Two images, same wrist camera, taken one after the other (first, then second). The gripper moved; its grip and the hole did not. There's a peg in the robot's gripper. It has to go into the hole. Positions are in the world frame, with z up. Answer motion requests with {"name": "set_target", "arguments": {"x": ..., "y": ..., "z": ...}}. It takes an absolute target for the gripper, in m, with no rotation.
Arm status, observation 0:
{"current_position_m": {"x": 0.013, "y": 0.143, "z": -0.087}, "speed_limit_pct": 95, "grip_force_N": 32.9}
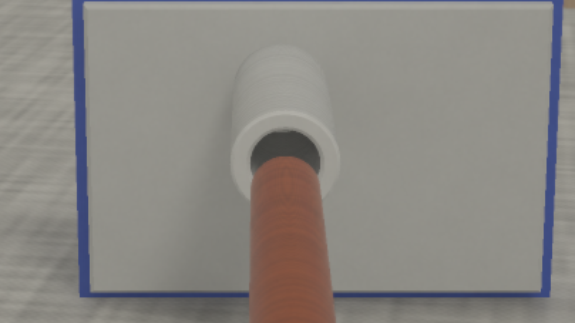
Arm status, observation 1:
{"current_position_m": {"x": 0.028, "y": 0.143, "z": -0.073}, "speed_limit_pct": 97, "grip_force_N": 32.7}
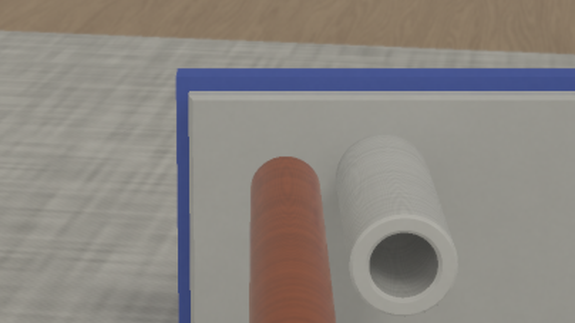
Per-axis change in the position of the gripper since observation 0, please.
{"x": 0.015, "y": 0.000, "z": 0.014}
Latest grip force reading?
32.7 N
